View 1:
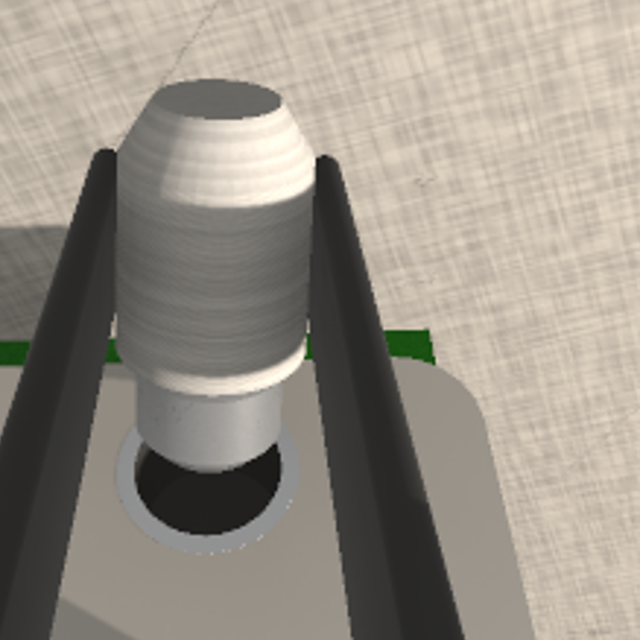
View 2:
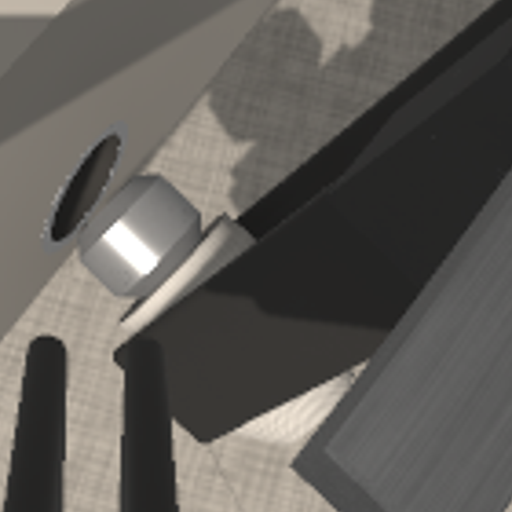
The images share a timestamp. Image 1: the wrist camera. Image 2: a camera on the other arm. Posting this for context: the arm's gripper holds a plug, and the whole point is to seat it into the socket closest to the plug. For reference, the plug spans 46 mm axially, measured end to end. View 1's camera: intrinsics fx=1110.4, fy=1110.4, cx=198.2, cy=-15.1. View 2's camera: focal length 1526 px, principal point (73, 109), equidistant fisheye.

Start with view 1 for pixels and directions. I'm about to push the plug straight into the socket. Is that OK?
No. Swing the plug's rear end 6 deg left and 18 deg towards the camera, pivoting on its tip. Move the plug 0.9 mm towards the camera. Then push it straight in.
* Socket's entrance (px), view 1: (207, 466)
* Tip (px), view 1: (207, 439)
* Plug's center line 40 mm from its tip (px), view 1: (216, 144)
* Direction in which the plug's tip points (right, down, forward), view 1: [-0.02, 0.98, 0.21]
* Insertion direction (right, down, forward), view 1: [0.06, 0.85, 0.52]
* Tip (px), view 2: (106, 205)
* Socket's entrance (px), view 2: (85, 188)
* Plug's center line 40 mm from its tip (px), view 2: (292, 383)
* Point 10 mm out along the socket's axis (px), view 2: (140, 220)
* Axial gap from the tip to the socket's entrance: 4.0 mm
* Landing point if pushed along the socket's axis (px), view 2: (84, 192)
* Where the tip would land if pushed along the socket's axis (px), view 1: (209, 459)
